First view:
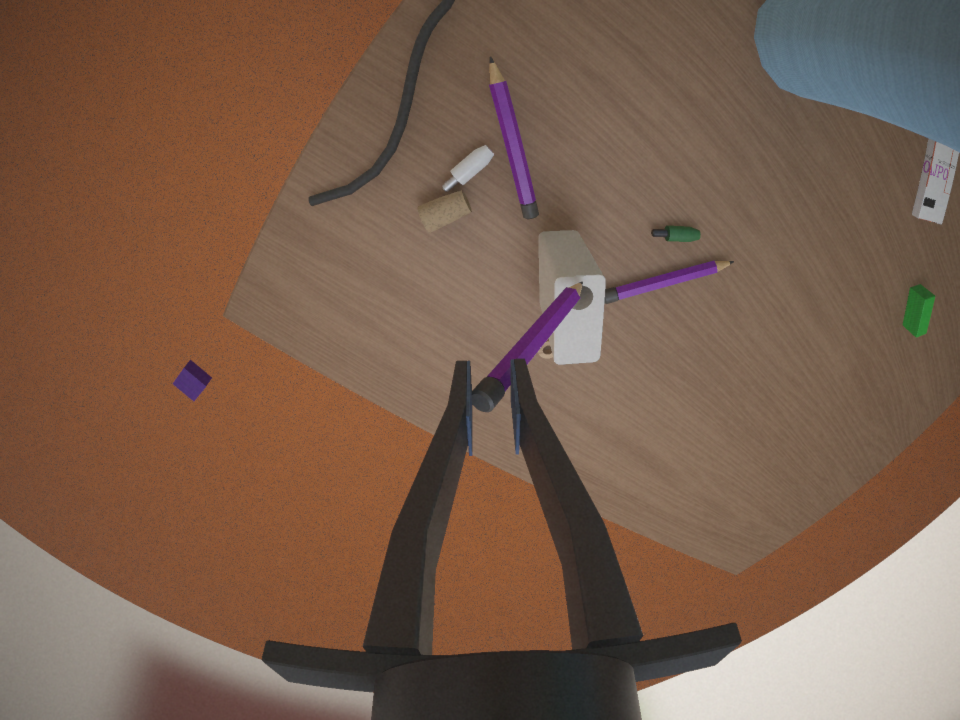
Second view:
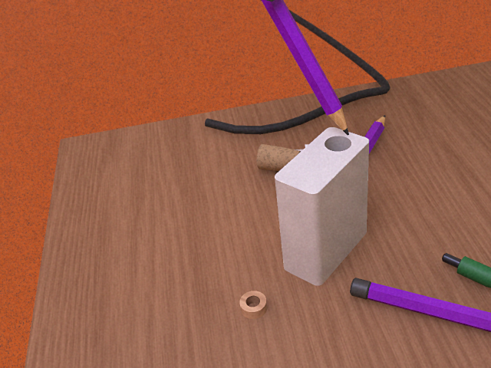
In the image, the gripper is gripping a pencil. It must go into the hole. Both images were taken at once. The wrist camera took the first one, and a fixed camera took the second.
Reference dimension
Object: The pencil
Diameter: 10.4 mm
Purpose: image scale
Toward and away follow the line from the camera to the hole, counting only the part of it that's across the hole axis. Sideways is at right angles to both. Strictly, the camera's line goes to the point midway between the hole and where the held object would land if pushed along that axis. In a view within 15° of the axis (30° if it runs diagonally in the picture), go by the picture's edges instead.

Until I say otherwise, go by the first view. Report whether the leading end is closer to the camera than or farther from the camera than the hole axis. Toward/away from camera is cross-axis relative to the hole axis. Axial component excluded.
Closer
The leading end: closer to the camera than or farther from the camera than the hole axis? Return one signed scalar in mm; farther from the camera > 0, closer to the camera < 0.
-8
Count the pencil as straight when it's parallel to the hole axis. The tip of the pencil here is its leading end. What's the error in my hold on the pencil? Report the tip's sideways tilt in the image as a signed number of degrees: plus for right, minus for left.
30°
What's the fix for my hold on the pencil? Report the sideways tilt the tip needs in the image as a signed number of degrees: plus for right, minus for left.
-30°
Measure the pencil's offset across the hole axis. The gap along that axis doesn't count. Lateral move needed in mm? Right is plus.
-5 mm
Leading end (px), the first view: (582, 282)
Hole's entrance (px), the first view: (579, 297)
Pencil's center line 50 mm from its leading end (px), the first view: (542, 329)
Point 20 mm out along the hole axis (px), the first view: (587, 316)
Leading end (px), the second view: (348, 134)
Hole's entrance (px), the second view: (337, 143)
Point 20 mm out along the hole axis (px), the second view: (337, 113)
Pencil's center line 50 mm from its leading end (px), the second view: (304, 58)
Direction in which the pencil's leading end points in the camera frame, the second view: [0.52, 0.82, 0.26]
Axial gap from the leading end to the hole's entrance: 0 mm
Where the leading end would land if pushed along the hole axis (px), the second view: (348, 135)
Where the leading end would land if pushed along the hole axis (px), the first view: (582, 281)
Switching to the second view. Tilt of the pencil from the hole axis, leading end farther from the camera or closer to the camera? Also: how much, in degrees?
Closer, 17°
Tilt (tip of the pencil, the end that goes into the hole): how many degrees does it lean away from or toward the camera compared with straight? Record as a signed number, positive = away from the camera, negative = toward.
-17°
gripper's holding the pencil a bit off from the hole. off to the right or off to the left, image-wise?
to the right
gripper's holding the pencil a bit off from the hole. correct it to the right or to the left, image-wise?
to the left
